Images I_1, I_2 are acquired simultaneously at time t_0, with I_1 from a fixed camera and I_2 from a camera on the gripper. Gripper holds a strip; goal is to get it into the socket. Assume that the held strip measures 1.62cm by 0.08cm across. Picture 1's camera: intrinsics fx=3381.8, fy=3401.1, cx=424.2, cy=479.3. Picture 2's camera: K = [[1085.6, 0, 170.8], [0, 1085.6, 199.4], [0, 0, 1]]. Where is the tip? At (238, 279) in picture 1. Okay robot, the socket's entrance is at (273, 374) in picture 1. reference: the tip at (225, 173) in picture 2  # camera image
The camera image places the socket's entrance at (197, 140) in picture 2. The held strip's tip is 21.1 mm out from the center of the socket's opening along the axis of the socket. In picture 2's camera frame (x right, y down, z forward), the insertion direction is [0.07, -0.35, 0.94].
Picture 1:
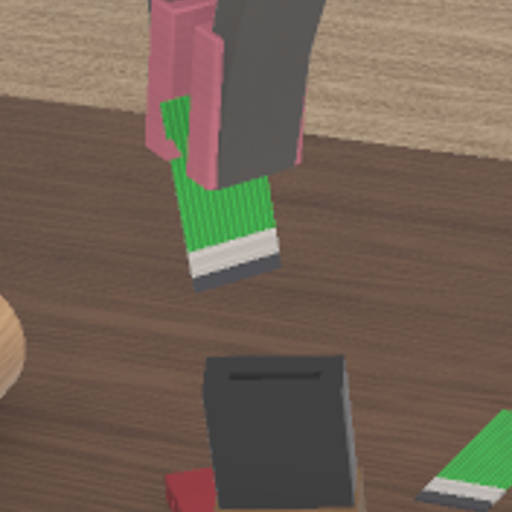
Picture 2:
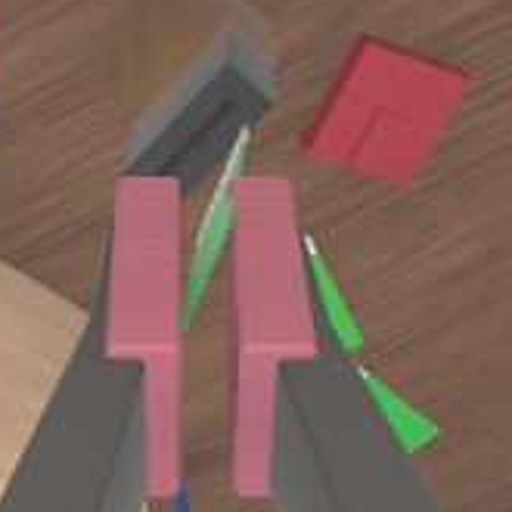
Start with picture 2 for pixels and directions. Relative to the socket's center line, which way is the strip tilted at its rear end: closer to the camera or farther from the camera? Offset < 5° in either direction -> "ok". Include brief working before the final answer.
If it were straight, the strip would be seen about 19° from end-on
It's seen about 16° from end-on
Its rear end leans 19 - 16 = 3° closer to the camera, so its tip points farther from the camera
Answer: ok

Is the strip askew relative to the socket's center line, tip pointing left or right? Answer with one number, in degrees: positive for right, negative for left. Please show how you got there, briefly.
Tip at (225, 173)
30 mm back along its center line: (210, 242)
If it were straight, that would be at (220, 256)
The difference has a component of 11.5 px left
At about 8.57 px/mm, that's 11.5 / 8.57 = 1.3 mm
Its rear end leans asin(1.3 / 30) = 2° that way, so its tip points right
Answer: 2

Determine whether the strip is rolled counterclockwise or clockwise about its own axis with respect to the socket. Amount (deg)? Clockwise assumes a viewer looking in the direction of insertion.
21° counterclockwise

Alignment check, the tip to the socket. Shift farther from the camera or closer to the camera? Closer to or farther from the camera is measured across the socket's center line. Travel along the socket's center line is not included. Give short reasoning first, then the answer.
Picture 2: tip at (225, 173), socket at (197, 140)
Picture 1: tip at (238, 279), socket at (273, 374)
Let g be the gap along the axis, d the offset away from picture 2's camera, and s the offset to the right in picture 2
s ≈ 4.8 mm
In picture 2 it looks 4.0 mm out along the axis: 0.3 g + 0.95 d - 0.04 s = 4.0
In picture 1 it looks 17.7 mm out along the axis: 0.73 g + 0.32 d + 0.6 s = 17.7
Solving: g = 21.3 mm, d = -2.3 mm
Answer: Farther

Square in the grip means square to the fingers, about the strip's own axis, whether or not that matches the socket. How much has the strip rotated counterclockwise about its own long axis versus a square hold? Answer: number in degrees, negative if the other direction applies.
-21
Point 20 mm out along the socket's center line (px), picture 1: (263, 293)
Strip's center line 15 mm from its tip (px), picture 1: (227, 219)
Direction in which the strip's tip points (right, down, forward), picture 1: [0.08, 0.66, 0.75]
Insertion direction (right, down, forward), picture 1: [0.06, 0.71, 0.70]
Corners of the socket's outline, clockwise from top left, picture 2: (229, 99), (237, 106), (165, 180), (157, 173)
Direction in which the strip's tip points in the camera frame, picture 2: [0.11, -0.29, 0.95]
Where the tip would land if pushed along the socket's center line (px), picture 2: (228, 130)
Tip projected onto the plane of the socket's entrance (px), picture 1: (249, 365)
